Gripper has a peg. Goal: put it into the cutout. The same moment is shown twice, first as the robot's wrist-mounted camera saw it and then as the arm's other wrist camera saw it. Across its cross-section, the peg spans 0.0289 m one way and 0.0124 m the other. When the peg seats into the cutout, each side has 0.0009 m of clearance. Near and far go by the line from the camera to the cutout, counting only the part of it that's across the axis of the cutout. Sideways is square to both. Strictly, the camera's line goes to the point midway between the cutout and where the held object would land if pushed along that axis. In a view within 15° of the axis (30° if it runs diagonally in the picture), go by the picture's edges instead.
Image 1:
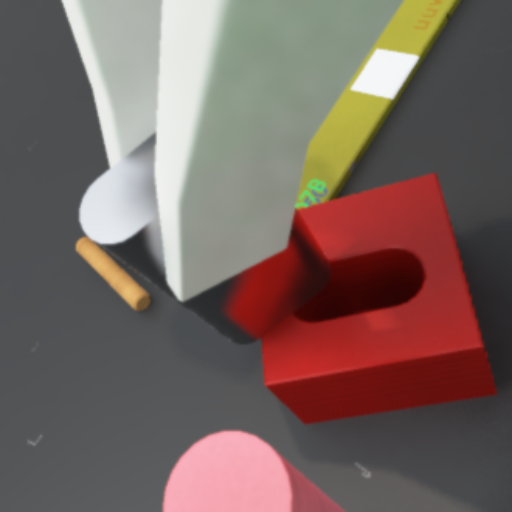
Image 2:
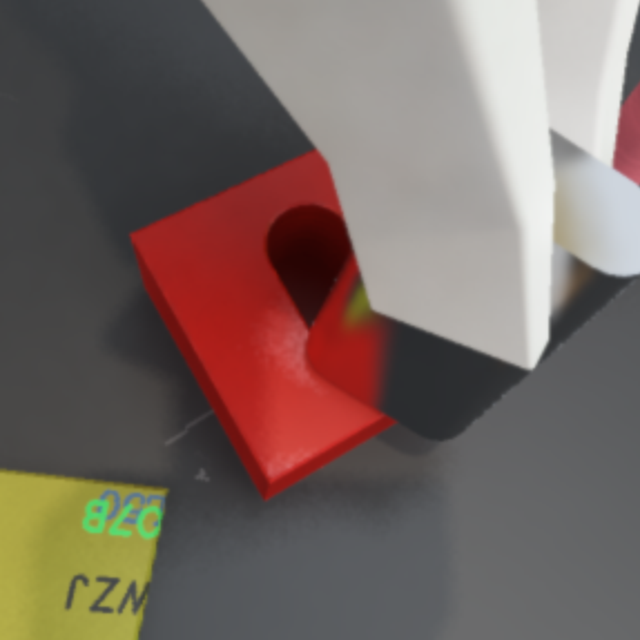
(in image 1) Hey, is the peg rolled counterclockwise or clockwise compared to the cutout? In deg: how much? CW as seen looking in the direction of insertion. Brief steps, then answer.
Across its bottom, its midline runs from (224, 333) to (324, 255)
Matched to the cutout, that would run from (214, 306) to (336, 281)
So it's rolled about 28° counterclockwise
Final answer: Counterclockwise, 28°
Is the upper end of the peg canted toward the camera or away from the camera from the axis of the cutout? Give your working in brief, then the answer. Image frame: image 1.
Bottom at (274, 294)
10 mm back along its center line: (261, 280)
If it were straight, that would be at (258, 274)
The difference has a component of 6.5 px toward the camera
At about 3.88 px/mm, that's 6.5 / 3.88 = 1.7 mm
Its upper end leans asin(1.7 / 10) = 10° that way, so its bottom points away from the camera
Final answer: Toward
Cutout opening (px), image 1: (352, 284)
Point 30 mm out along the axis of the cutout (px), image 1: (311, 211)
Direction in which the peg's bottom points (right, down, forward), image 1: [0.37, 0.39, 0.84]
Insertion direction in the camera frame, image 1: [0.42, 0.52, 0.74]
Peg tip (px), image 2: (391, 374)
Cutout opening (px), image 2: (336, 286)
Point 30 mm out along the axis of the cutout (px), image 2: (357, 220)
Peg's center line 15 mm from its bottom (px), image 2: (418, 339)
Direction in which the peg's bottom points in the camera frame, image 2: [-0.34, 0.43, 0.83]
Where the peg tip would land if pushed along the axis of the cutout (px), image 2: (389, 377)
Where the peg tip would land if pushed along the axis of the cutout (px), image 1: (278, 299)
